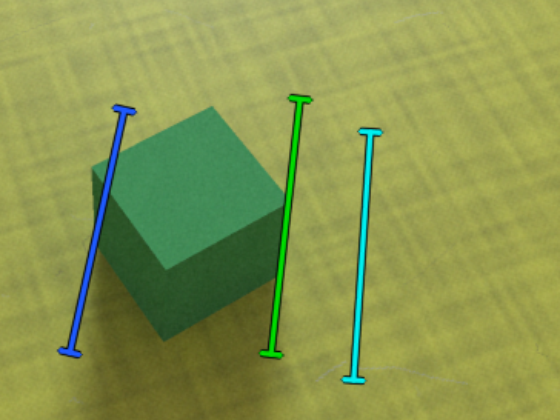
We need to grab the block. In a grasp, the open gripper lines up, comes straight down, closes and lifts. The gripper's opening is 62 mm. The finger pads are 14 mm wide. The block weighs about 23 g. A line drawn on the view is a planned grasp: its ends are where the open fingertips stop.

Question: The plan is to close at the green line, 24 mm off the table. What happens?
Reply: It slips out as the fingers close.
